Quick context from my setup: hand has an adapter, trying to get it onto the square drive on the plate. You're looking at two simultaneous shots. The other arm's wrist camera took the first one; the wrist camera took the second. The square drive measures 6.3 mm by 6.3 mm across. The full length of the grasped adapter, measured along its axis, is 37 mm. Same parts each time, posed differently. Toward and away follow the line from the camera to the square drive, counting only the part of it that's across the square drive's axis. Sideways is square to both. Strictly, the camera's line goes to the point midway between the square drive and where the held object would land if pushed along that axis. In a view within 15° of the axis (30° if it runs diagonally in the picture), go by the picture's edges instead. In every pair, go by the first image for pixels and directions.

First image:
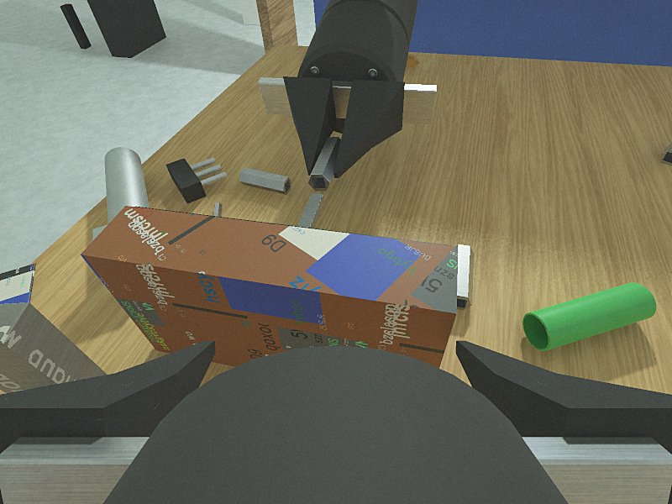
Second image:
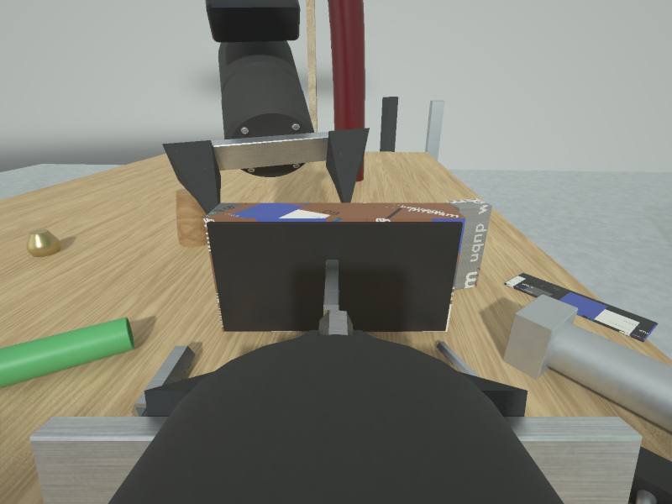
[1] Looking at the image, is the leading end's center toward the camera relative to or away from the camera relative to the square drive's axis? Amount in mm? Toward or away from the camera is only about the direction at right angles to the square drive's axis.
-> toward, 1.1 mm
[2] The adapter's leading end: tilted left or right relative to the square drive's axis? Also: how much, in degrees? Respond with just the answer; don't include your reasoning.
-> 0°
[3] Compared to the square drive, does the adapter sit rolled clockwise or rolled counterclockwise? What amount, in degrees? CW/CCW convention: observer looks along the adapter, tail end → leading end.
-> clockwise, 8°
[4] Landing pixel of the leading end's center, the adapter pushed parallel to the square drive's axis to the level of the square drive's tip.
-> [314, 193]

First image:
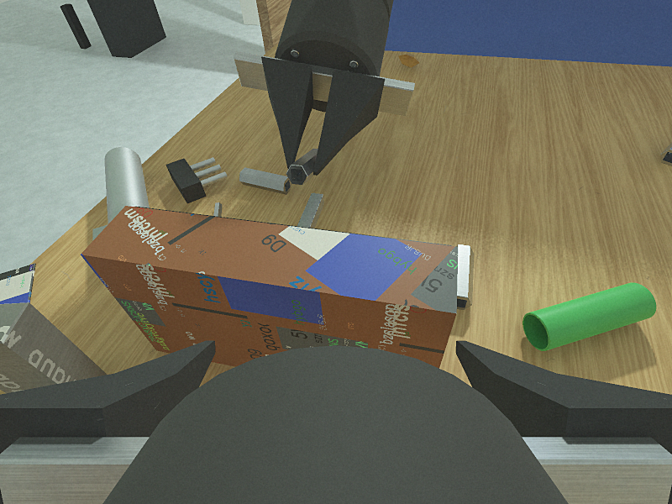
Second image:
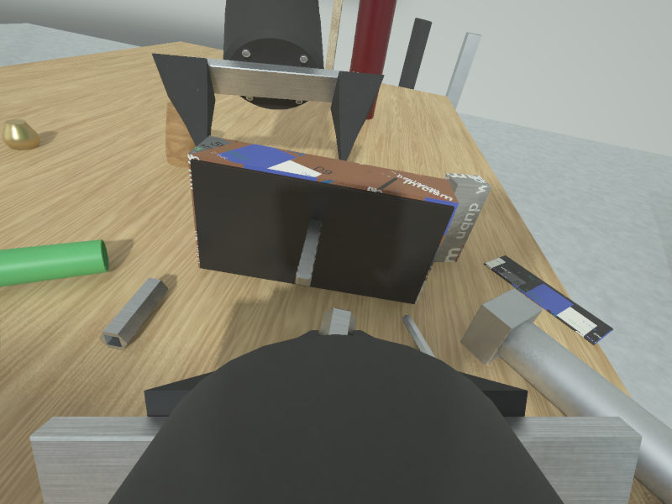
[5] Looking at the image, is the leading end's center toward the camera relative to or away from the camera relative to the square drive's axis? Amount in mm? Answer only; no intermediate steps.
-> away, 6.8 mm
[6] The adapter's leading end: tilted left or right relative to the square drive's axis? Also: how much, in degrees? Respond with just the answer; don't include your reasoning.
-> left, 10°
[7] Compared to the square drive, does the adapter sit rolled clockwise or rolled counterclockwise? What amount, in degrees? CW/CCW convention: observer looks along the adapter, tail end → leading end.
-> clockwise, 1°
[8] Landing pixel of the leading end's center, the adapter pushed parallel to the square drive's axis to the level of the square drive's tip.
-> [287, 192]

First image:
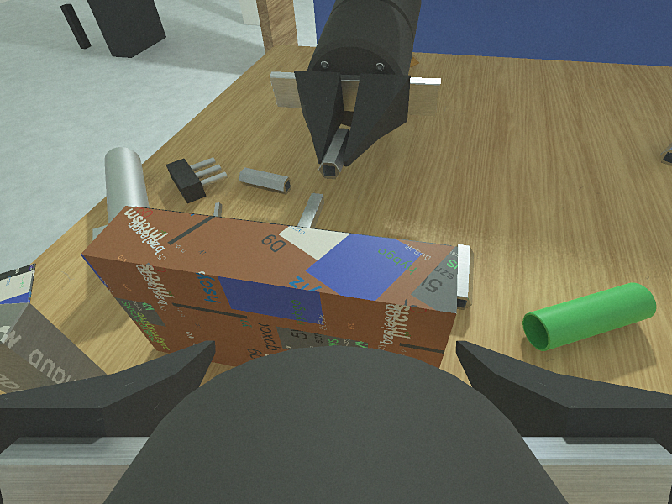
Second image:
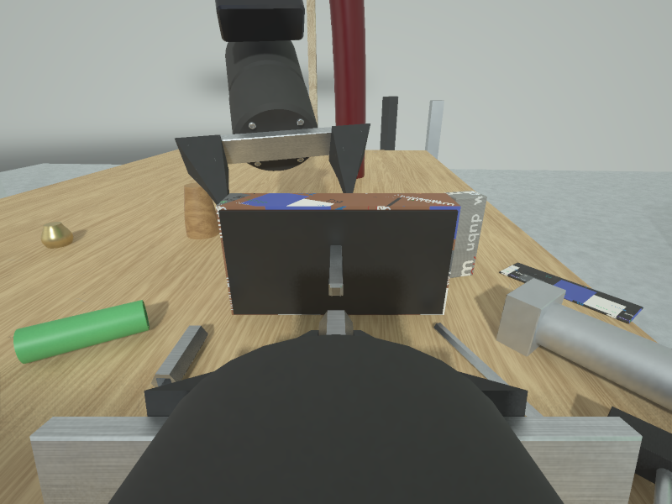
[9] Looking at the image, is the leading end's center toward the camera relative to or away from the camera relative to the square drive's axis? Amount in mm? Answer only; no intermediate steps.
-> 0.0 mm
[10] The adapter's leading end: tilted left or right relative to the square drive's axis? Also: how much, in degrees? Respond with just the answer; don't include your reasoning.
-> 0°
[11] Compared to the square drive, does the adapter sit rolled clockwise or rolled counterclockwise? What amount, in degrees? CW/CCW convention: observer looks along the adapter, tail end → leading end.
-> 0°
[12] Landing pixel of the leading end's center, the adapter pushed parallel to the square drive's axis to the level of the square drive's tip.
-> [318, 196]

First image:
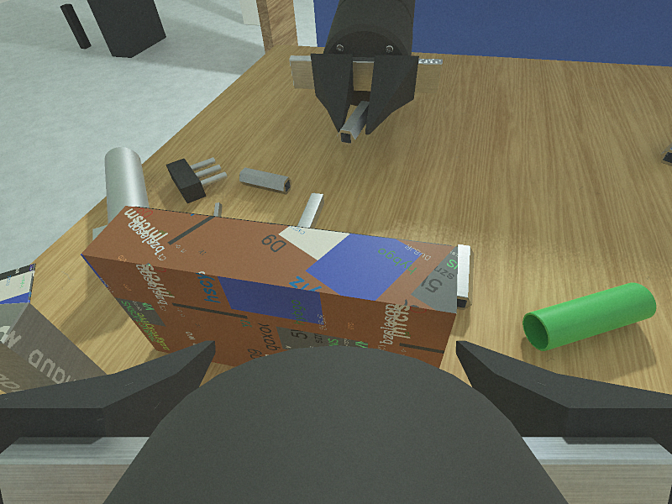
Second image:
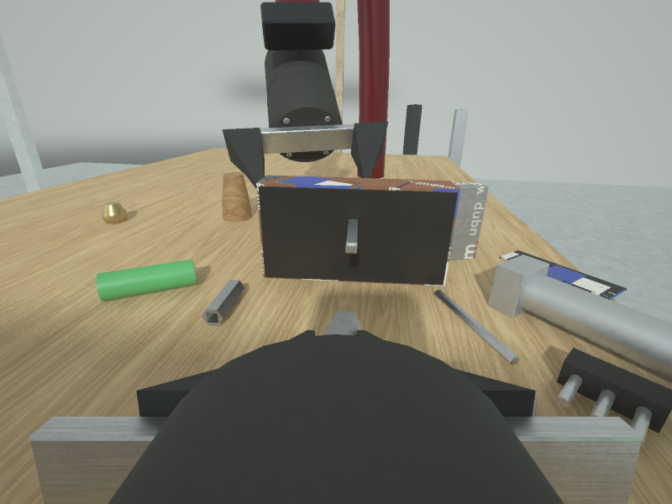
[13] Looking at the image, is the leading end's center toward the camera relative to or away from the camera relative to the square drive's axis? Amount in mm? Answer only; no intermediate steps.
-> away, 3.7 mm
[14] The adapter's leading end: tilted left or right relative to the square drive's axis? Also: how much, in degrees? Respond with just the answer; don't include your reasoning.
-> left, 8°
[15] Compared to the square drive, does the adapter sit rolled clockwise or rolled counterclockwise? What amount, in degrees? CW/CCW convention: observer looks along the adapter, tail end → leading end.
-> 0°
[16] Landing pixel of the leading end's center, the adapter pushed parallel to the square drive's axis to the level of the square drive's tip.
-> [319, 203]
